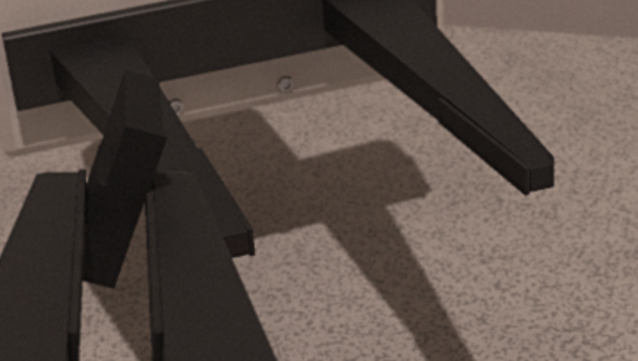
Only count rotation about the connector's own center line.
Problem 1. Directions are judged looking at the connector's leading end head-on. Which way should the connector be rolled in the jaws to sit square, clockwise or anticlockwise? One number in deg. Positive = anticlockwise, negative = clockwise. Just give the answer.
-16.6
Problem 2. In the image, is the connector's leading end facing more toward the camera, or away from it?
Away
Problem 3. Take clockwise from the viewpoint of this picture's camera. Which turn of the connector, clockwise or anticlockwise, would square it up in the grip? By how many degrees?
16.6° anticlockwise
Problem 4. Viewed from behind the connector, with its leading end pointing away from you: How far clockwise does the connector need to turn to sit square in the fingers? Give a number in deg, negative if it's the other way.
-16.6
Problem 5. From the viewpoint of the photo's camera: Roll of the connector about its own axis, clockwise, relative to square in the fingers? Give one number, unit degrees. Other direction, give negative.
16.6
